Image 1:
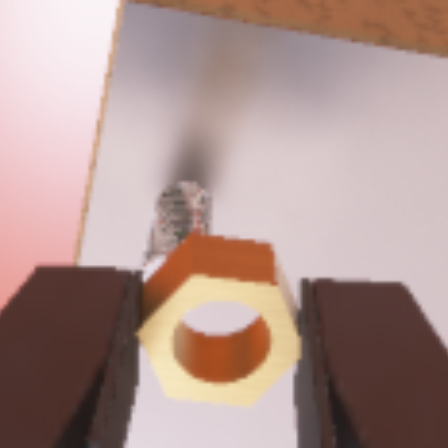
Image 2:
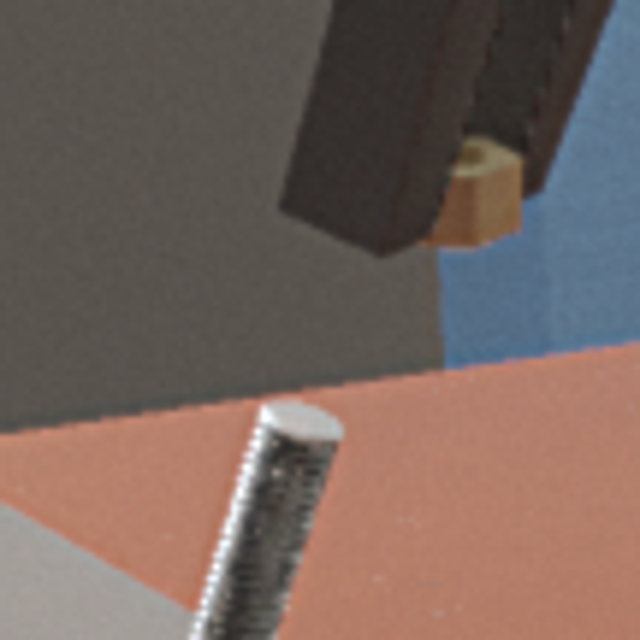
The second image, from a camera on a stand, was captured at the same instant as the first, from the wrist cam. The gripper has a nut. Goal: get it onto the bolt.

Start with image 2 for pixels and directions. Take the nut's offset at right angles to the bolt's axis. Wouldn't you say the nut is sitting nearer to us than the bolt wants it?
Yes

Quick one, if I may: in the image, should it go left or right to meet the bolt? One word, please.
left

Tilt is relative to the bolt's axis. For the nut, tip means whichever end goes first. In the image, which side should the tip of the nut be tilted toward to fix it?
Left
